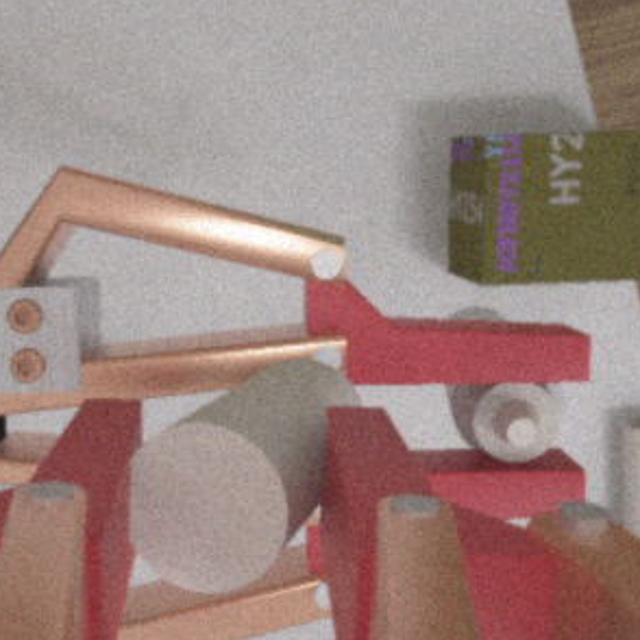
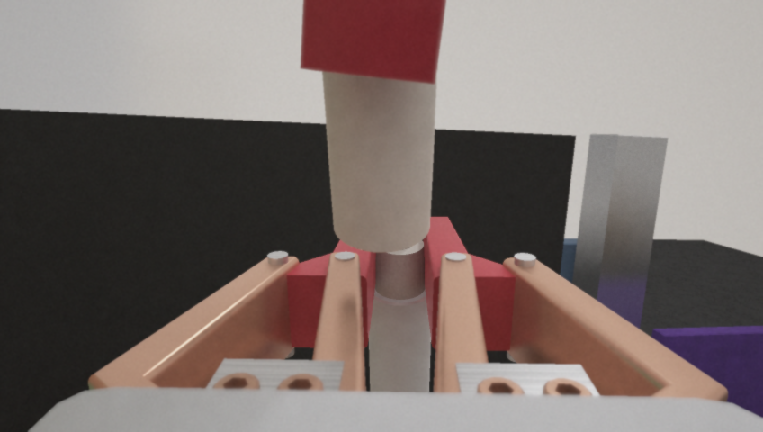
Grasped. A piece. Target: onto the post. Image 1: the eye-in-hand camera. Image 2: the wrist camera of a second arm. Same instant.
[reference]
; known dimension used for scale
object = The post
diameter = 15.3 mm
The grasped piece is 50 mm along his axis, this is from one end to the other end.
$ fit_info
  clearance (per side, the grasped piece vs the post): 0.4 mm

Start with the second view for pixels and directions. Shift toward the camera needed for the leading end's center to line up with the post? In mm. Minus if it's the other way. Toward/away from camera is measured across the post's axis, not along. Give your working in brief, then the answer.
The second view: leading end at (381, 225), post at (400, 214)
The first view: leading end at (302, 421), post at (522, 433)
Let g be the gap along the axis, d the offset away from the second view's camera, and s the offset to the right in the second view
s ≈ -4.4 mm
In the second view it looks -2.4 mm out along the axis: 0.93 g + 0.38 d + 0.01 s = -2.4
In the first view it looks -27.9 mm across the axis (right is positive): 0.89 d - 0.46 s = -27.9
Solving: g = 11.2 mm, d = -33.6 mm
=> -33.6
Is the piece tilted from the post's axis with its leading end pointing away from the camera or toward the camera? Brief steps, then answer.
Leading end at (381, 225)
20 mm back along its center line: (380, 134)
If it were straight, that would be at (380, 129)
The difference has a component of 3.4 px toward the camera
At about 1.16 px/mm, that's 3.4 / 1.16 = 2.9 mm
Its rear end leans asin(2.9 / 20) = 8° that way, so its leading end points away from the camera
=> Away
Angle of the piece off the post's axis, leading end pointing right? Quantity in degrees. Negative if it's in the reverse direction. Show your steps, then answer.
Leading end at (381, 225)
20 mm back along its center line: (380, 134)
If it were straight, that would be at (380, 129)
The difference has a component of 0.3 px right
At about 5.32 px/mm, that's 0.3 / 5.32 = 0.1 mm
Its rear end leans asin(0.1 / 20) = 0° that way
=> 0
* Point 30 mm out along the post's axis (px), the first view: (547, 478)
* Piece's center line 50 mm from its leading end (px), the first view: (203, 508)
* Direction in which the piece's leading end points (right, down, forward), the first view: [0.32, -0.19, 0.93]
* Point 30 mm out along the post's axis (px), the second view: (400, 106)
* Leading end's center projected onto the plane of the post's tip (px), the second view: (382, 272)
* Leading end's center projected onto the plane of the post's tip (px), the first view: (307, 408)
